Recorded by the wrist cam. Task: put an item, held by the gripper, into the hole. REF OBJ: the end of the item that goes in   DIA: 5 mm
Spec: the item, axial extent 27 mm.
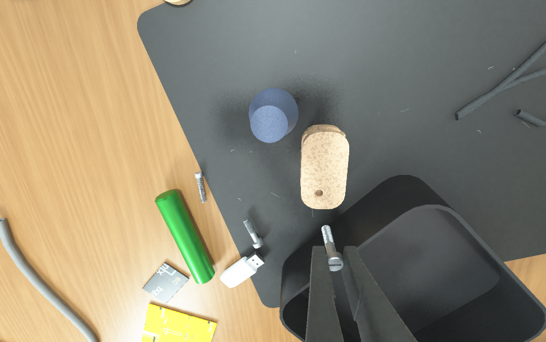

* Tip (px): (325, 228)
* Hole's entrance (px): (319, 193)
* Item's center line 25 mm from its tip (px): (334, 262)
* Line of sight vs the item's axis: 42 degrees
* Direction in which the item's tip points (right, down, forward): [0.00, -0.49, 0.87]
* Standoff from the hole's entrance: 44.3 mm
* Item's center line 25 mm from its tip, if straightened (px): (330, 256)
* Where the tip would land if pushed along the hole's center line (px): (319, 193)

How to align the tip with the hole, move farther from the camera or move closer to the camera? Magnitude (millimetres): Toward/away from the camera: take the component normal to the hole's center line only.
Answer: Closer, 0.1 mm

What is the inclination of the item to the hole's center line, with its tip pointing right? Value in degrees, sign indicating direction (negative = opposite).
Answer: -2

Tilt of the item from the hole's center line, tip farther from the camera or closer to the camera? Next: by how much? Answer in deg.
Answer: Closer, 9 degrees
